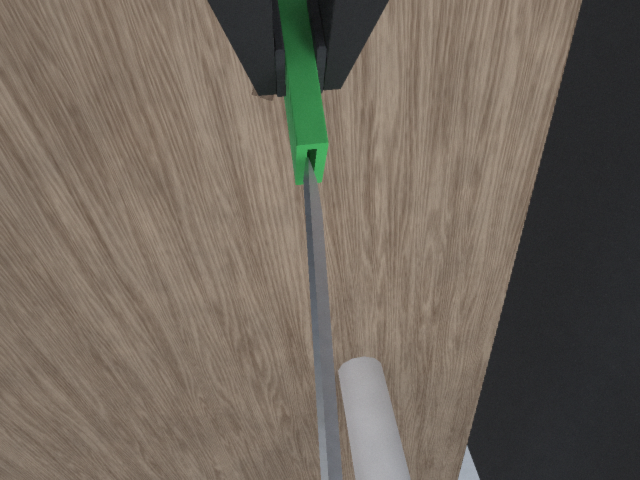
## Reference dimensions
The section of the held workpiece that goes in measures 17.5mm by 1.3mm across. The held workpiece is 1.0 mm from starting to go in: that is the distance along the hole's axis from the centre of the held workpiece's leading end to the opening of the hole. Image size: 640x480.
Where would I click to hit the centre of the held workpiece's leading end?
[311, 168]
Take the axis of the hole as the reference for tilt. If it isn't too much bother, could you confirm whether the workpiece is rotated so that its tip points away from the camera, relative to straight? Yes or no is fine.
Yes
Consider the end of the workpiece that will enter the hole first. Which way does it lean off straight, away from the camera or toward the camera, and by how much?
Away from the camera, 8°
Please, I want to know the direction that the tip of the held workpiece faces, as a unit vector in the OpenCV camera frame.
[-0.07, -0.92, 0.38]
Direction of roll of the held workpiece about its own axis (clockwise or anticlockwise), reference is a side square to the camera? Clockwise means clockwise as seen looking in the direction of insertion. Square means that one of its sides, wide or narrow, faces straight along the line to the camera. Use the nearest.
anticlockwise
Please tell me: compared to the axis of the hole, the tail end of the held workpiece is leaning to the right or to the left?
left
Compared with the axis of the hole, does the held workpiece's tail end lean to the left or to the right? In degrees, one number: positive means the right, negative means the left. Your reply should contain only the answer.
-4
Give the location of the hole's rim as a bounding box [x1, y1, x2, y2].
[304, 148, 317, 180]
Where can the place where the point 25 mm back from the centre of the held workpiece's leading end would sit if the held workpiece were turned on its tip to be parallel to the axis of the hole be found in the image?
[325, 267]
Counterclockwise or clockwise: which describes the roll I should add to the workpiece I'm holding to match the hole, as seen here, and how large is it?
Clockwise, 13°.
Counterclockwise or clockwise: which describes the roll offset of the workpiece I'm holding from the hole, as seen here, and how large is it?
Counterclockwise, 13°.
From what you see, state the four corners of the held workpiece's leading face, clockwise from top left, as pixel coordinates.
[305, 157], [308, 157], [316, 179], [314, 179]
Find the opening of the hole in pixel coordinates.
[310, 166]
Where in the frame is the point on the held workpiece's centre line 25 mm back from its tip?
[318, 264]
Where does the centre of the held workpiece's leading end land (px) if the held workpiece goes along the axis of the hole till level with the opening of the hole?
[311, 165]
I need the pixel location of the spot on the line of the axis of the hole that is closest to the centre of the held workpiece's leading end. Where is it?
[311, 169]
